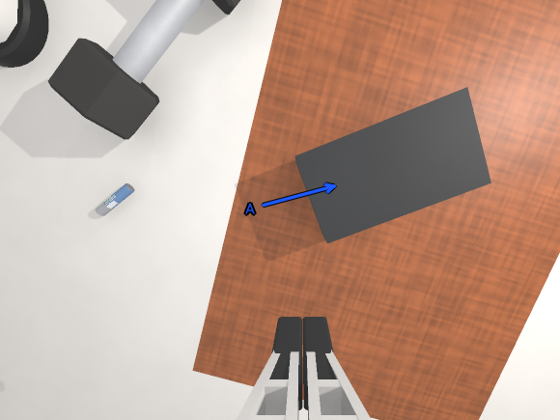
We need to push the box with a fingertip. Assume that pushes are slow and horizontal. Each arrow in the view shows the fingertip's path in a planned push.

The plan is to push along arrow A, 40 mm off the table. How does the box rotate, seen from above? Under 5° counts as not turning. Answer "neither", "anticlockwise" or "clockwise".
neither
